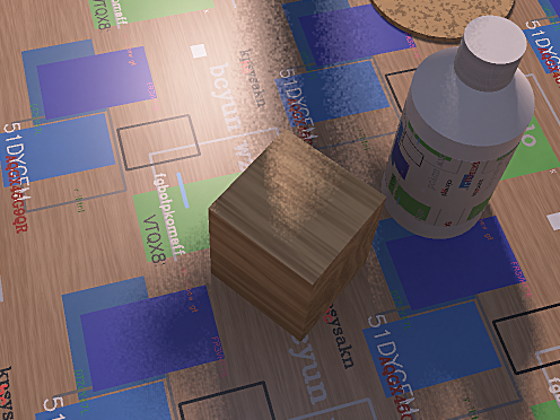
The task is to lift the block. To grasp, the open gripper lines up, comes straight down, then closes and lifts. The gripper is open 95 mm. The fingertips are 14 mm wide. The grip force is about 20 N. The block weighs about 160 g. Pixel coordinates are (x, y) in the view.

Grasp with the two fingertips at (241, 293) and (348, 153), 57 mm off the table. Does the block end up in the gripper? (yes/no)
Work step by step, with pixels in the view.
Way in: clear.
The fingers overlap it by 15 mm from their tips.
Width at the pads: 59 mm
Once gripped, the pads press on it head-on.
Weight: about 160 g
Center of mass: (293, 237), 2 mm horizontally from the middle of where it's gripped
The pads can hold that.
Answer: yes
